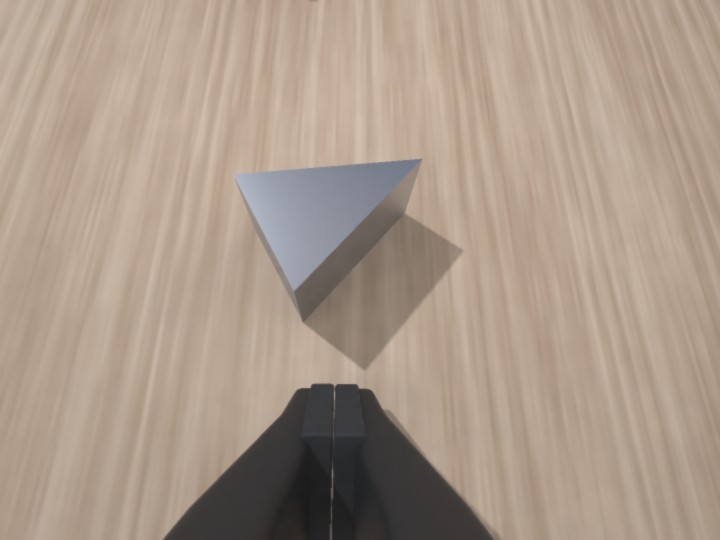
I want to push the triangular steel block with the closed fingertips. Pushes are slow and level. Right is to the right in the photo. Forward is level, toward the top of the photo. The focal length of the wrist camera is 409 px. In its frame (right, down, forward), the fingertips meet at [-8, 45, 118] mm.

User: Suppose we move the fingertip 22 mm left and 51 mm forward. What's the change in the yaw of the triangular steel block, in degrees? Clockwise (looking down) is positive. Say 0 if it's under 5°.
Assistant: 45

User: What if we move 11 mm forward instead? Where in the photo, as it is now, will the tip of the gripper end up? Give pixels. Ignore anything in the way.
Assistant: [334, 386]
